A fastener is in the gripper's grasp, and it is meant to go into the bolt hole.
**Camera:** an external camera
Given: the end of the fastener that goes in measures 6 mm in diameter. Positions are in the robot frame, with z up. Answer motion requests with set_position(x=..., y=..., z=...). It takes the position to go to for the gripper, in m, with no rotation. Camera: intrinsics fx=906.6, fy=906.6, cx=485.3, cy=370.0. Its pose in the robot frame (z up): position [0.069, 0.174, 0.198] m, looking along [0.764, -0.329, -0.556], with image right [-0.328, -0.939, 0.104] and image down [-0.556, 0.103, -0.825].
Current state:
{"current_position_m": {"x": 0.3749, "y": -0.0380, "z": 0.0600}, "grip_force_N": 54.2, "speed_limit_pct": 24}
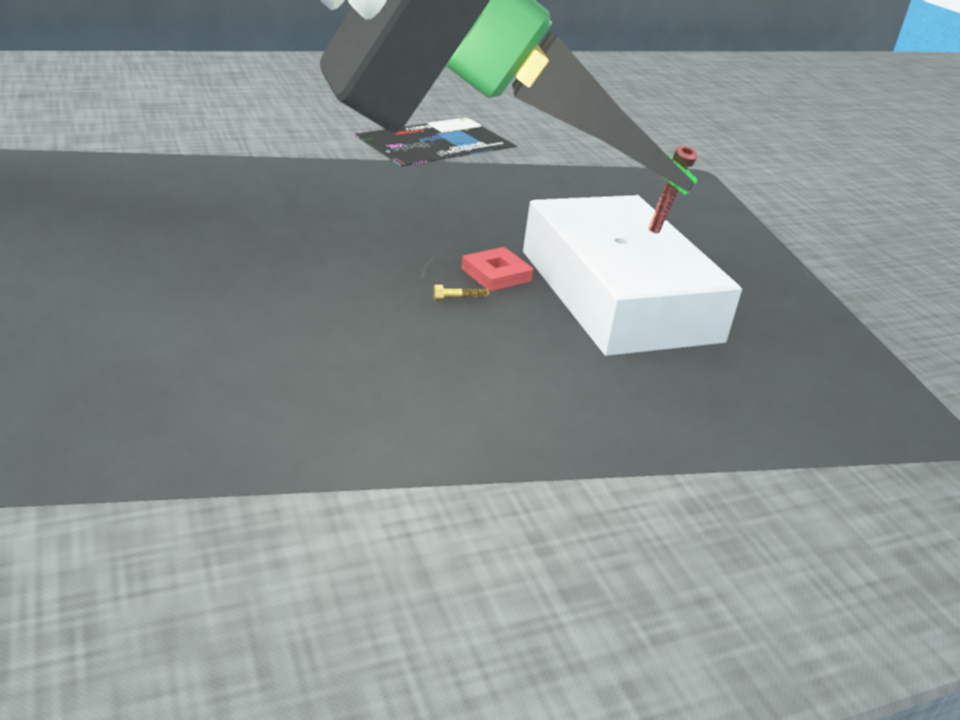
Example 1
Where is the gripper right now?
{"x": 0.3749, "y": -0.0380, "z": 0.0600}
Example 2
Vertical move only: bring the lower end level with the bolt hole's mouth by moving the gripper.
set_position(x=0.3749, y=-0.0380, z=0.0534)
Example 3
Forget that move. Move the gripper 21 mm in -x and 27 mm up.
set_position(x=0.3539, y=-0.0380, z=0.0870)
